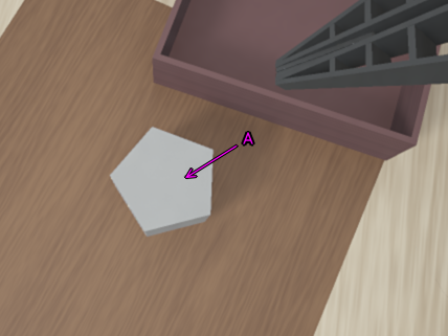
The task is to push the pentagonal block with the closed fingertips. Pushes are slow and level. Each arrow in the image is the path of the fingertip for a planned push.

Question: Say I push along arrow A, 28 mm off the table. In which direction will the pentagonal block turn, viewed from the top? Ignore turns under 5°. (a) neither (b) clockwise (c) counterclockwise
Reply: a
